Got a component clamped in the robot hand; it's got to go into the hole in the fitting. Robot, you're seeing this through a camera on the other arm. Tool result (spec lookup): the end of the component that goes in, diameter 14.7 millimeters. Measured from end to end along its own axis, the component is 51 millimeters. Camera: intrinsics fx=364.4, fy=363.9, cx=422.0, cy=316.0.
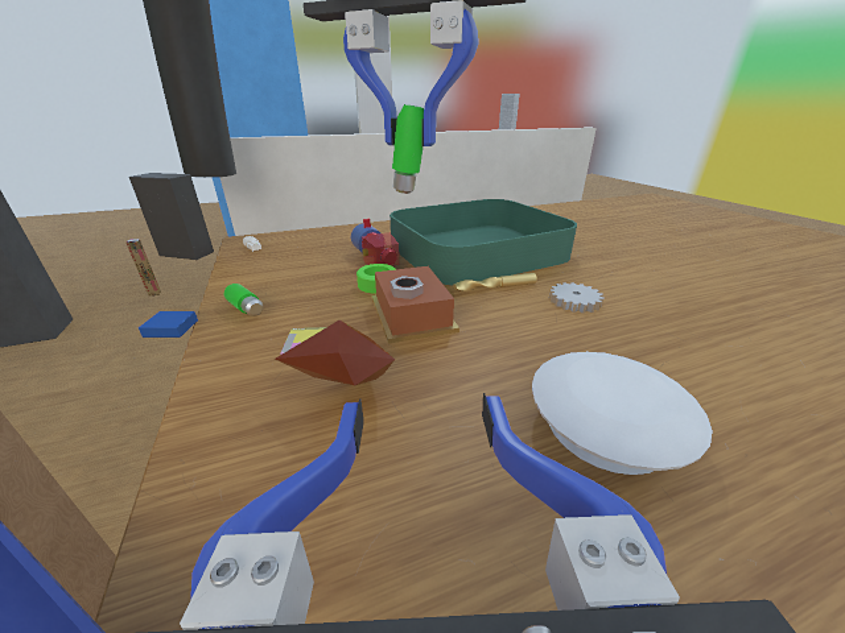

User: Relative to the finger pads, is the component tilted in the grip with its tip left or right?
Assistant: left
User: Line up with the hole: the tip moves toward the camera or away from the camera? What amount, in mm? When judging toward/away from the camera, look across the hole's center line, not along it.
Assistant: Can't tell exactly from this view: probably between 4.0 mm toward and 7.0 mm away. I'd look again from closer, or from another side.
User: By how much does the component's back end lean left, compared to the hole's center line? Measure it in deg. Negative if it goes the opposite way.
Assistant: -9
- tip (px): [403, 191]
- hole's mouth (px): [406, 282]
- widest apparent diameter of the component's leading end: 15 px
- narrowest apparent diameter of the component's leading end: 4 px
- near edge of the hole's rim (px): [406, 286]
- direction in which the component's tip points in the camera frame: [-0.15, 0.83, 0.54]
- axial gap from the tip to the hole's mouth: 69.1 mm
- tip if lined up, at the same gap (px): [403, 190]
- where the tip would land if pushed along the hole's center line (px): [406, 283]
